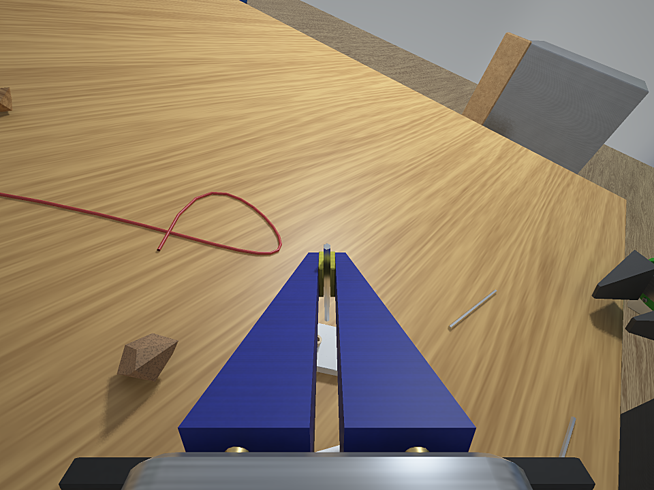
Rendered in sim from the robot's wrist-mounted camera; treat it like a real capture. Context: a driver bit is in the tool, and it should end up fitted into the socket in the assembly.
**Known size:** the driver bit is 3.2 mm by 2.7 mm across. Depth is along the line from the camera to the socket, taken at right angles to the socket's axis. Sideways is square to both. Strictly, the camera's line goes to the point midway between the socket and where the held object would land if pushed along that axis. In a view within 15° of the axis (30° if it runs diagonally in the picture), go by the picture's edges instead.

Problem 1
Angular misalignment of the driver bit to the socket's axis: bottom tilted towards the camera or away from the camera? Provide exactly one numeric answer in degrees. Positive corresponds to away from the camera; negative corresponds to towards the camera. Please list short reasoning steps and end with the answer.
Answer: Bottom at (327, 319)
50 mm back along its center line: (327, 281)
If it were straight, that would be at (353, 261)
The difference has a component of 24.3 px towards the camera
At about 1.45 px/mm, that's 24.3 / 1.45 = 16.8 mm
Its upper end leans asin(16.8 / 50) = 20° that way, so its bottom points away from the camera
So: 20
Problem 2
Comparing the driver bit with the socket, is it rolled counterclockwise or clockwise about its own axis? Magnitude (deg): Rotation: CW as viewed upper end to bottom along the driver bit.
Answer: Unclear from this view: probably between 5° clockwise and 50° counterclockwise. A closer look or another angle would help.
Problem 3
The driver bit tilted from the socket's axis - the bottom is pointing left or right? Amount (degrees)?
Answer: 8° right
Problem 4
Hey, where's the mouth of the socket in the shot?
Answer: (316, 339)
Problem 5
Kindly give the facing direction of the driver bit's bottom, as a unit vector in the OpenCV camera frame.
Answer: [0.00, 0.53, 0.85]
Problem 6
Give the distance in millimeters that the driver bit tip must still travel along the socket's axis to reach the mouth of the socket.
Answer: 25.2 mm
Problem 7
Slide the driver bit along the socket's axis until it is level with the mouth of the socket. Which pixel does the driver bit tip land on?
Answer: (316, 341)
